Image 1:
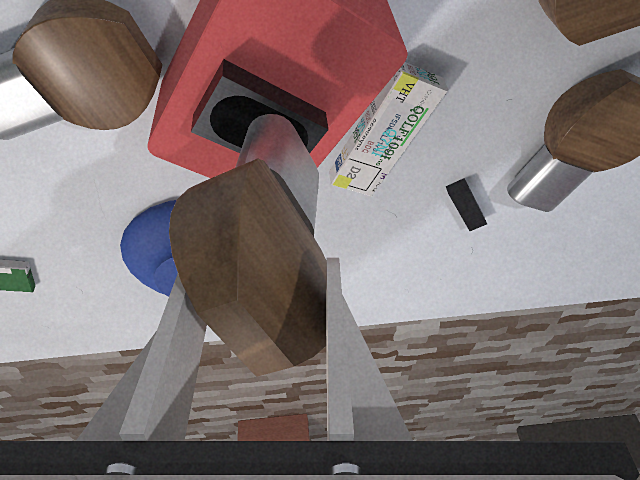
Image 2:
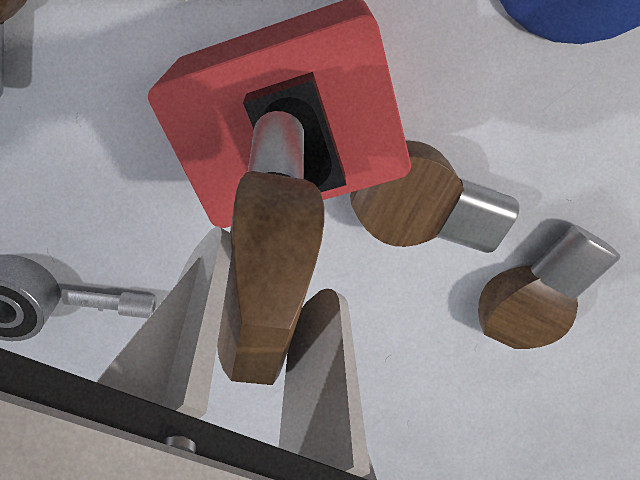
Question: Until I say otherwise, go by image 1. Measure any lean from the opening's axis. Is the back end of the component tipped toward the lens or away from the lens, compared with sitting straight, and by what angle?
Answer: Toward the lens, 8.8°
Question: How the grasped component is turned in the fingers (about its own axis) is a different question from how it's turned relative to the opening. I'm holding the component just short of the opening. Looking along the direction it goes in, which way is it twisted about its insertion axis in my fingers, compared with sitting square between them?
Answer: Counterclockwise
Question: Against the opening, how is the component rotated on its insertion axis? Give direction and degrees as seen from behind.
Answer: Clockwise 30.0°
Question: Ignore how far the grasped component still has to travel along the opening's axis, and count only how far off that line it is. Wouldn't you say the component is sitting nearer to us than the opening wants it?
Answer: Yes
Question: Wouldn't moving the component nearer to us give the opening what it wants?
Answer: No
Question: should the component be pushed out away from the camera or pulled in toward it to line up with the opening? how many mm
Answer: pushed out away from the camera, 1.2 mm
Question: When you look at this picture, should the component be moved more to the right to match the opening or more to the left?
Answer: left
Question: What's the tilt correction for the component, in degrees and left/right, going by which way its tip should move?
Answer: 7.9° left
